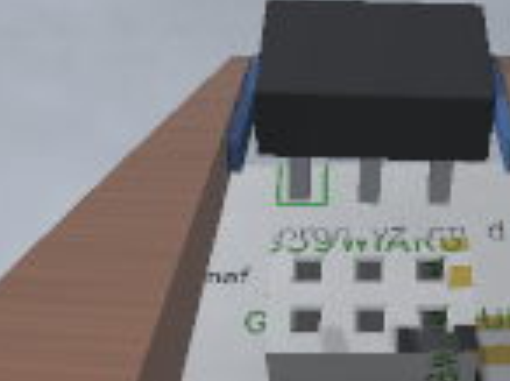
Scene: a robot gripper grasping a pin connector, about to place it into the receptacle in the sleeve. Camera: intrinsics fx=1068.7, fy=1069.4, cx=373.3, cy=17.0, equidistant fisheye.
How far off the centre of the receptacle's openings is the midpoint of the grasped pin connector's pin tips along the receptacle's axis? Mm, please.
26.7 mm

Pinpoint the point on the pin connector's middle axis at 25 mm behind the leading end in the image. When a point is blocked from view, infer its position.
(374, 62)

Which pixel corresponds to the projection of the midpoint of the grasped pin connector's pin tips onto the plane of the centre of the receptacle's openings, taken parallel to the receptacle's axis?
(369, 264)

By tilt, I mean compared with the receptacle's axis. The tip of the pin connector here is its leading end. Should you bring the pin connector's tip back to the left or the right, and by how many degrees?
The right, 2°

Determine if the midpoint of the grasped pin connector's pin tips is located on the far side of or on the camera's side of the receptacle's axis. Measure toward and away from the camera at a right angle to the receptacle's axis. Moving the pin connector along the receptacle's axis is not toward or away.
Far side

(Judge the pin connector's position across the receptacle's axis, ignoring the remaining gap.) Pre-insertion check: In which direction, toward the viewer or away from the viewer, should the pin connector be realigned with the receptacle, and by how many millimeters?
Toward the viewer, 7.3 mm

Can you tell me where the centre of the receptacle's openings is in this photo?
(370, 294)

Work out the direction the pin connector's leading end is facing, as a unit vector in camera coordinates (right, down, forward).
[-0.04, 0.81, 0.59]

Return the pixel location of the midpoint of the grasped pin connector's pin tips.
(369, 172)

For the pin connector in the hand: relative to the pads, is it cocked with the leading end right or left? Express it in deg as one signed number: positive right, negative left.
-2

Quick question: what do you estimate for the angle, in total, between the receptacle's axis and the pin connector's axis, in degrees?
3 degrees
